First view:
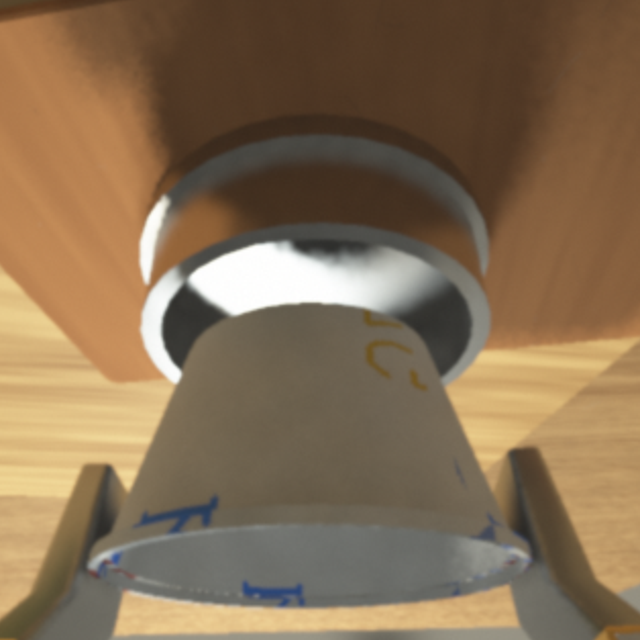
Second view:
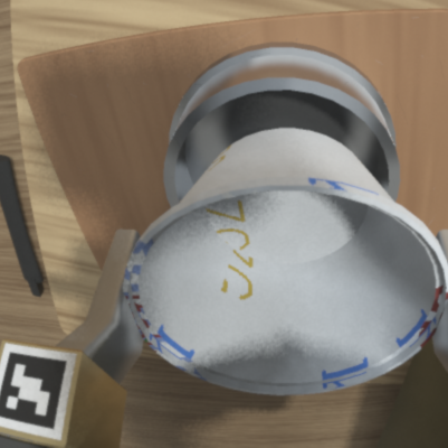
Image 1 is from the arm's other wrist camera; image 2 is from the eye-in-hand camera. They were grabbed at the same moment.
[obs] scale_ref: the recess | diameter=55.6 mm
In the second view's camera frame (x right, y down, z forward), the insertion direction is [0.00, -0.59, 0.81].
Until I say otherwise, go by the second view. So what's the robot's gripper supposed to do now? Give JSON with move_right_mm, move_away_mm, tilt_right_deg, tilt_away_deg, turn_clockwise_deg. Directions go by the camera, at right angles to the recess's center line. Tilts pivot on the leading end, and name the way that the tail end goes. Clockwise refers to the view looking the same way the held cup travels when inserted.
{"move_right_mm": -1.3, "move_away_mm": -0.2, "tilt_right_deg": 0, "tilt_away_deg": 0, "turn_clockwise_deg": 0}
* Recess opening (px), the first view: [316, 348]
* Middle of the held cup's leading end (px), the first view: [309, 374]
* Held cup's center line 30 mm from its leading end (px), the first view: [310, 544]
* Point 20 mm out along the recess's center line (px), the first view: [318, 450]
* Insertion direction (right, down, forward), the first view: [-0.01, -0.88, 0.47]
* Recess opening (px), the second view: [281, 189]
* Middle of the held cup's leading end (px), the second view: [286, 203]
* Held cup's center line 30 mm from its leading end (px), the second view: [287, 298]
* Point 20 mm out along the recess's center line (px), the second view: [281, 243]
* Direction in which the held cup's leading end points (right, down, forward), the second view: [-0.01, -0.59, 0.81]
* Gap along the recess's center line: 5.5 mm
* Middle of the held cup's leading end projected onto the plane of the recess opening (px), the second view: [286, 190]
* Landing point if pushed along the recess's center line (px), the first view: [308, 347]
